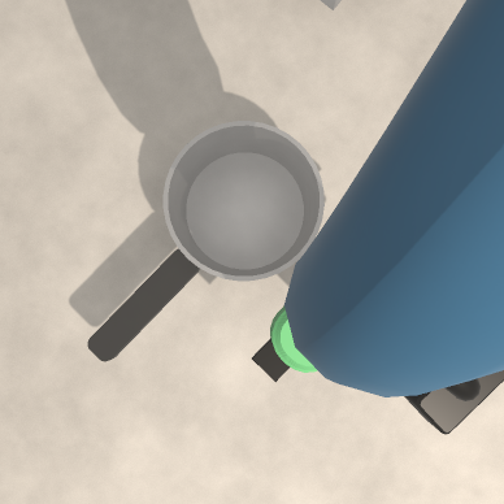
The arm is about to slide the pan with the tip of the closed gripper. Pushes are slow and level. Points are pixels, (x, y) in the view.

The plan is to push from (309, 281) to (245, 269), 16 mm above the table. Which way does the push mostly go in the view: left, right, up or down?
left

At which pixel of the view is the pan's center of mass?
(238, 213)

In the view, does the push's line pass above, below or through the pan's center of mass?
Below it

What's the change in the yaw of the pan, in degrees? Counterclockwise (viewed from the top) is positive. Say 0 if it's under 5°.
-15
